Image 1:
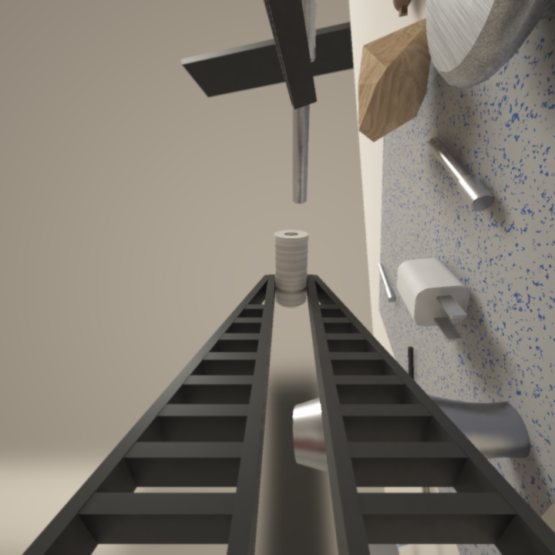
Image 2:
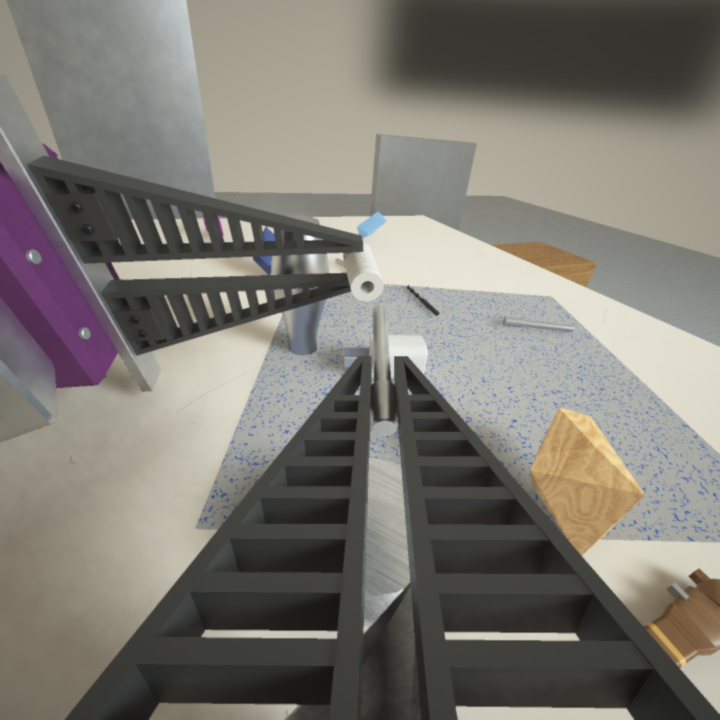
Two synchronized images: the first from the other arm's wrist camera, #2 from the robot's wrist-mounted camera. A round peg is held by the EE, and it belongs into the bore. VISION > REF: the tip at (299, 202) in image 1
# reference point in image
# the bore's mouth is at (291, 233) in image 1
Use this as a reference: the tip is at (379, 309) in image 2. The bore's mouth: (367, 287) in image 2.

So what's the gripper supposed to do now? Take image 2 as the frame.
Swing the round peg's rear end 9 degrees to the right and 3 degrees away from the viewer, pivoting on its tip. Move the round peg 1.8 mm to the left and 4.0 mm toward the viewer. Then push it straight in.
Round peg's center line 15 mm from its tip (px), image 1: (300, 161)
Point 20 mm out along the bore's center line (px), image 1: (291, 180)
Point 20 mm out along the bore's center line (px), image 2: (376, 314)
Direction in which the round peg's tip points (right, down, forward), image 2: [-0.01, -0.68, 0.73]
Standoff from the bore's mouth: 11.9 mm
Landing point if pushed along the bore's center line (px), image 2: (374, 293)
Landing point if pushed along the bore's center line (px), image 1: (299, 232)
